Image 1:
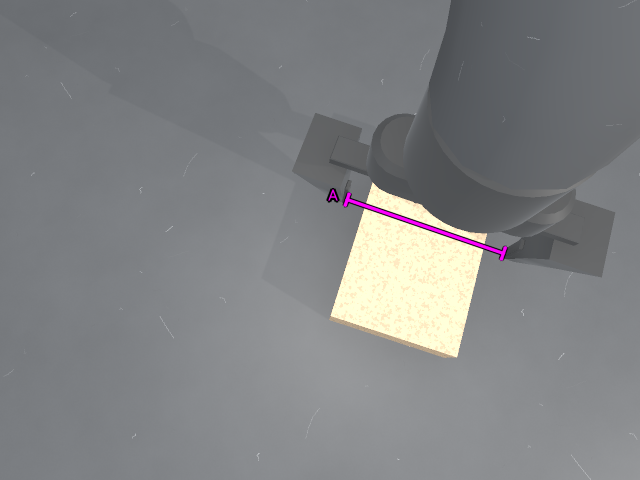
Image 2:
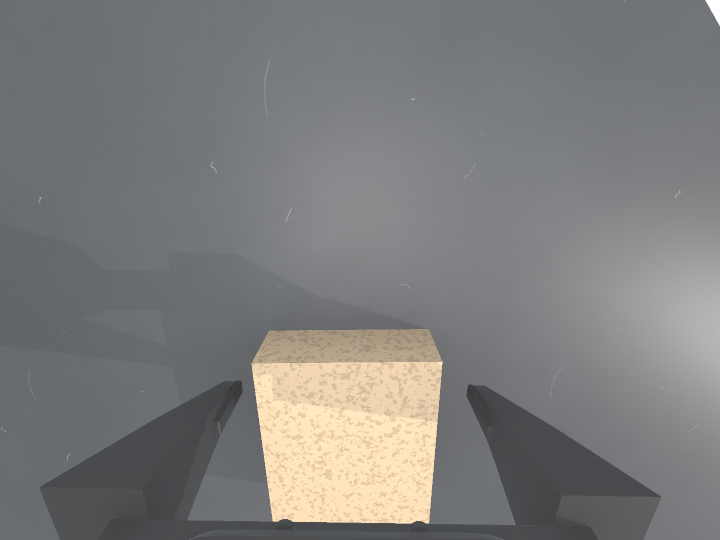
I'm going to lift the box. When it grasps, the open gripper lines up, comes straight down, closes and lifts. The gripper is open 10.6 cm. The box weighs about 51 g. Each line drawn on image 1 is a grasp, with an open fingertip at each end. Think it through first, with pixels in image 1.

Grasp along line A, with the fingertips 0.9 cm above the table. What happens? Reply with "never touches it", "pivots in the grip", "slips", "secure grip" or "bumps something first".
Open fingertips: (347, 199) and (503, 253)
Way in: clear.
The fingers overlap it by 1.7 cm from their tips.
Width at the pads: 7.5 cm
Once gripped, the pads press on it head-on.
Weight: about 51 g
Center of mass: (411, 259), 2.5 cm horizontally from the middle of where it's gripped
The pads can hold that.
Answer: secure grip
